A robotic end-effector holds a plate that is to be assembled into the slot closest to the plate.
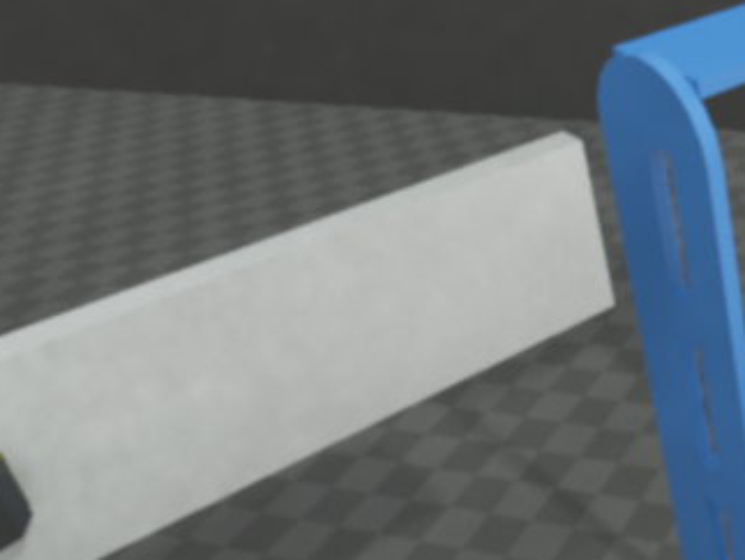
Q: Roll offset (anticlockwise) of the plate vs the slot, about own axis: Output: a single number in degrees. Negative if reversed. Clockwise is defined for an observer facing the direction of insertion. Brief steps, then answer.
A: Across its leading end, its midline runs from [573, 135] to [606, 298]
Matched to the slot, that would run from [573, 135] to [605, 298]
So it's rolled about 0°
Final answer: 0

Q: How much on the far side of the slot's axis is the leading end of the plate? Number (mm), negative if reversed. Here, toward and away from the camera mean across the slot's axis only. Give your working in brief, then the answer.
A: Leading end at [590, 220], slot at [669, 226]
Gap along the axis ≈ 15.2 mm
Pushed straight in, it lands at [673, 184]
Its miss has a component of 21.3 px nearer to the camera
Scale that way ≈ 2.85 px/mm
Offset = 21.3 / 2.85 = 7.5 mm
Final answer: -7.5
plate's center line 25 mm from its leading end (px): [430, 288]
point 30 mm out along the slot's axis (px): [501, 304]
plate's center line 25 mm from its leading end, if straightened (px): [430, 289]
